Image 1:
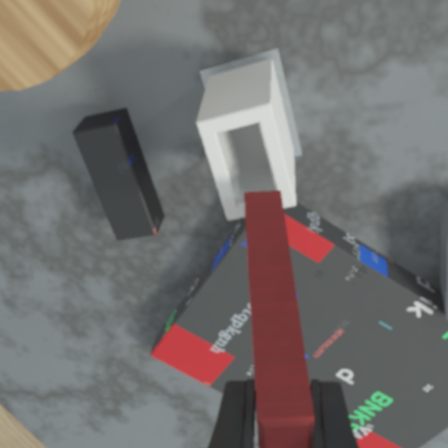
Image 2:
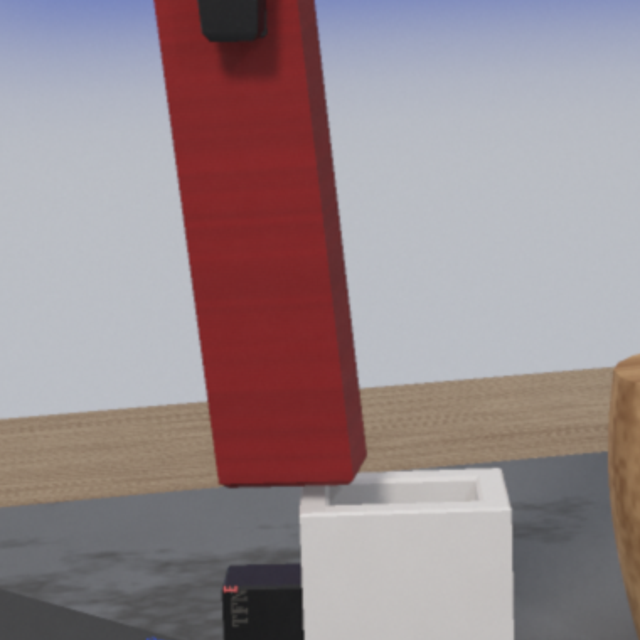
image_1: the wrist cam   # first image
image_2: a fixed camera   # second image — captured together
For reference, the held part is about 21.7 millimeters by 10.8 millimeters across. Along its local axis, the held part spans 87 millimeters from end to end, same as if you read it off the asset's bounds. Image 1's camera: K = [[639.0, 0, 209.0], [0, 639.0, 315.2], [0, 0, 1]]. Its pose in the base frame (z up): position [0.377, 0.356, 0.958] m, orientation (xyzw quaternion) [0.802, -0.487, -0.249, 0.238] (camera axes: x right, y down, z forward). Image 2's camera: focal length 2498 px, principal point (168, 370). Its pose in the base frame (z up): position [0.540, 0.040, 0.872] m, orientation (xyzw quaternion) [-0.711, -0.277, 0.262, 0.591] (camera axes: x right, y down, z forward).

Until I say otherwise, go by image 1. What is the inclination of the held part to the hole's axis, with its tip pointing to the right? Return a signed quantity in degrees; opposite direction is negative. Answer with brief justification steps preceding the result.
Tip at (262, 220)
50 mm back along its center line: (274, 332)
If it were straight, that would be at (258, 322)
The difference has a component of 16.3 px to the right
At about 4.13 px/mm, that's 16.3 / 4.13 = 3.9 mm
Its rear end leans asin(3.9 / 50) = 4° that way, so its tip points to the left
=> -4

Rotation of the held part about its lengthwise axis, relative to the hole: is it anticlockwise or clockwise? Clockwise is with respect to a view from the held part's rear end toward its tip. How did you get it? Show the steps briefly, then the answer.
Across its tip, its midline runs from (249, 221) to (276, 219)
Matched to the hole, that would run from (249, 223) to (276, 217)
So it's rolled about 13° clockwise
=> Clockwise

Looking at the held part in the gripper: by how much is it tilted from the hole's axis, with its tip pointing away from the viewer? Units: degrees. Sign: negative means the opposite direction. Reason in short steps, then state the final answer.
If it were straight, the held part would be seen about 29° from end-on
It's seen about 33° from end-on
Its rear end leans 33 - 29 = 4° away from the viewer, so its tip points toward the viewer
=> -4

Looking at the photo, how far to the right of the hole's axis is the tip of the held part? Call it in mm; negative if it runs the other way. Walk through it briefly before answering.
Tip at (262, 220), hole at (247, 166)
Gap along the axis ≈ 2.9 mm
Pushed straight in, it lands at (263, 215)
Its miss has a component of 18.7 px to the right
Scale that way ≈ 3.35 px/mm
Offset = 18.7 / 3.35 = 5.6 mm
=> +5.6

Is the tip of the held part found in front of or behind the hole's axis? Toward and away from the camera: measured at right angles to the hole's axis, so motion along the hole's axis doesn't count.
Behind

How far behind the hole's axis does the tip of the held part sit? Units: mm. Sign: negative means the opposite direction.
+16.1

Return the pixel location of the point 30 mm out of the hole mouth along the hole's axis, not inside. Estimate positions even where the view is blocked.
(242, 216)

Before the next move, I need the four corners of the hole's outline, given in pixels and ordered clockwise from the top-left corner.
(216, 134), (258, 123), (277, 196), (237, 205)

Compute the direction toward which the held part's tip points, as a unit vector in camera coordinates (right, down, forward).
[0.01, -0.66, 0.75]

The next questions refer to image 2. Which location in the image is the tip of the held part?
(294, 477)

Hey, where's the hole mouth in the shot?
(402, 490)

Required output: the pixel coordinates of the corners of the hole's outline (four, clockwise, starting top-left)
(328, 481), (474, 476), (479, 499), (329, 504)

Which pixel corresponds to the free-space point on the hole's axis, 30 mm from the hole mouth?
(397, 305)

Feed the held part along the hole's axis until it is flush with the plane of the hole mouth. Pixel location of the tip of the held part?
(294, 494)
